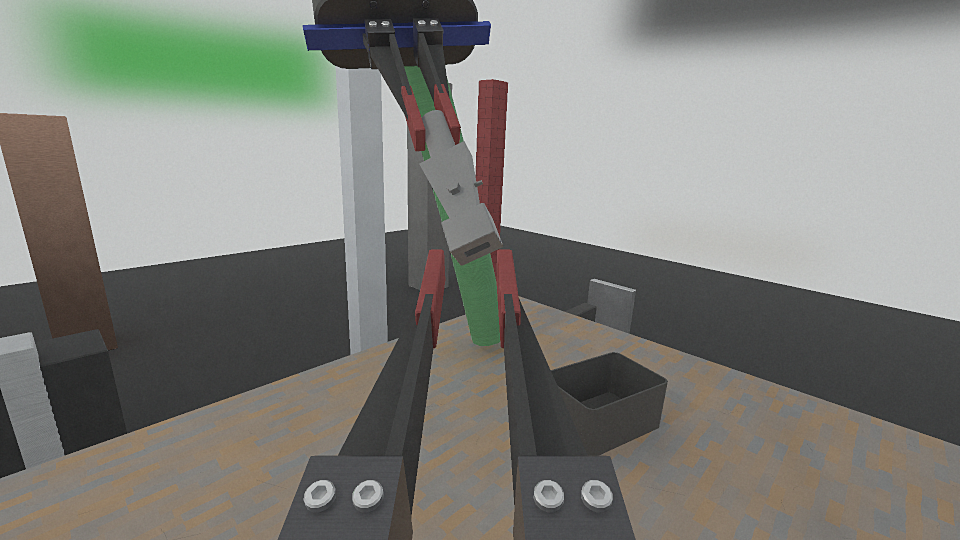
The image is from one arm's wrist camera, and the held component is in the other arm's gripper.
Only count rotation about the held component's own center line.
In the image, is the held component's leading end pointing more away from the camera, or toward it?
toward

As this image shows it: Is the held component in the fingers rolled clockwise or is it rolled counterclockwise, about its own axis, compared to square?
counterclockwise
